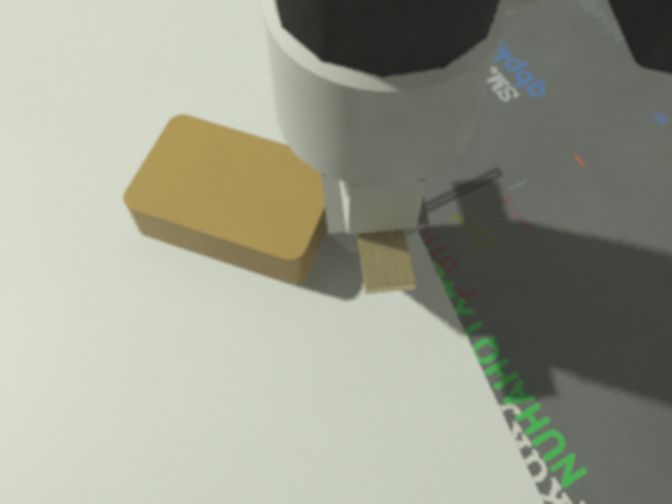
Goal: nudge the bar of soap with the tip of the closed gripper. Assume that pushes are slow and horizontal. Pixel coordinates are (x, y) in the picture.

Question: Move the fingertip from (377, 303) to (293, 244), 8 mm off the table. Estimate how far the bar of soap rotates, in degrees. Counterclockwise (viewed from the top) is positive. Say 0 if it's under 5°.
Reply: 0
